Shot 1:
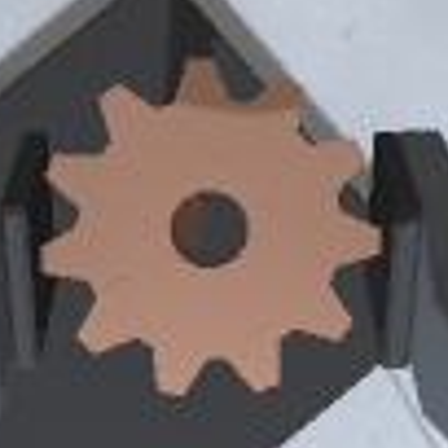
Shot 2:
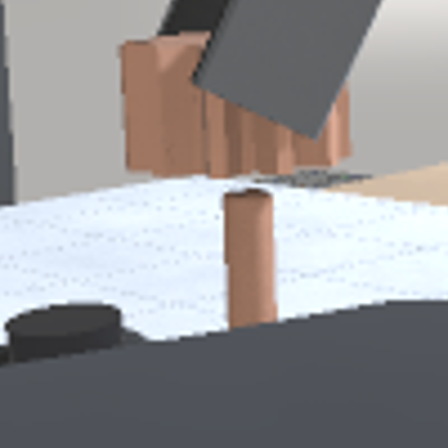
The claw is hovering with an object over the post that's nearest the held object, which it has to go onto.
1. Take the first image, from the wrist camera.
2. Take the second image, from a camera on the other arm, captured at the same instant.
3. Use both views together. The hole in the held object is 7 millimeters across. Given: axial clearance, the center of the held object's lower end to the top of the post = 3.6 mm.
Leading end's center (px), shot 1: (209, 222)
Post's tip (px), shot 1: (171, 222)
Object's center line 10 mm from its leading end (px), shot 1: (209, 226)
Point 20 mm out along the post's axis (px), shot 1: (164, 231)
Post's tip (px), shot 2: (247, 192)
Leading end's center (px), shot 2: (238, 161)
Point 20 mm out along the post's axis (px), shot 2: (239, 42)
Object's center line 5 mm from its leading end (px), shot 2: (236, 124)
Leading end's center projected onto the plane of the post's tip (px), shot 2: (239, 188)
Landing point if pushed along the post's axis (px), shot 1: (209, 220)
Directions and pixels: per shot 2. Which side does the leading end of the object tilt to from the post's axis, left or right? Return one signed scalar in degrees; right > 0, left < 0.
0
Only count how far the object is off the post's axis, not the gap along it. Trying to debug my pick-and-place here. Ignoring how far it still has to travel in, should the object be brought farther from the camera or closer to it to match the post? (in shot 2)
Closer
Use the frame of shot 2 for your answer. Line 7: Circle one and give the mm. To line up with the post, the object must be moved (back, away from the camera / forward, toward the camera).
Forward, toward the camera, 3.9 mm
